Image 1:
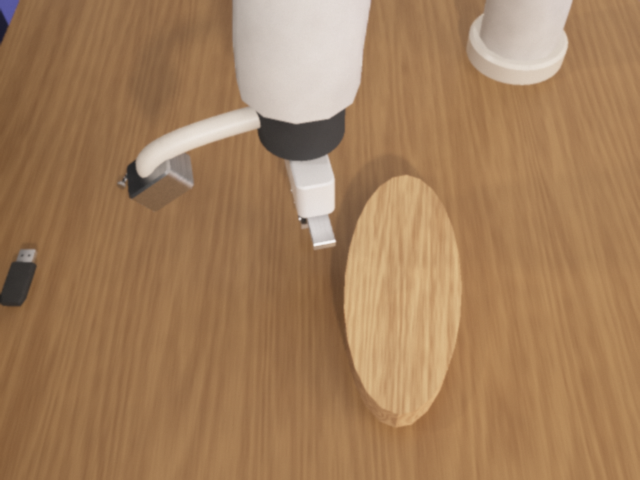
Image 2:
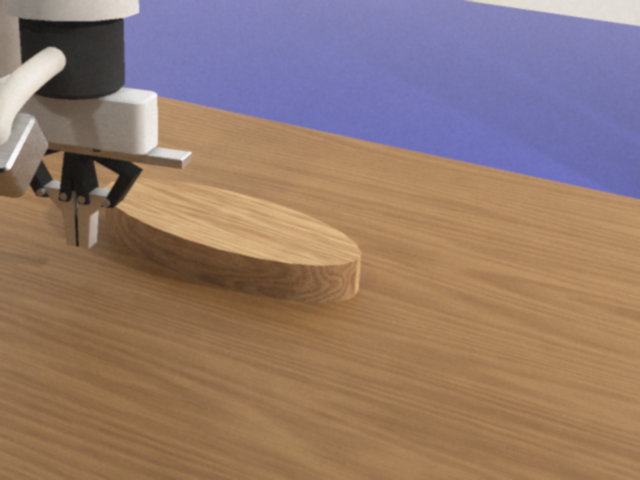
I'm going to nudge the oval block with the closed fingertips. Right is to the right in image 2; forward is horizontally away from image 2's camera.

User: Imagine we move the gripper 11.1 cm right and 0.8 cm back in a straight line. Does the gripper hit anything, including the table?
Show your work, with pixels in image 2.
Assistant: Path of the gripper's tip: (81, 243) to (266, 257)
Height above the table: 1.8 cm to 1.8 cm
After 5.4 cm, a finger hits the oval block at (185, 238).
Answer: Yes.
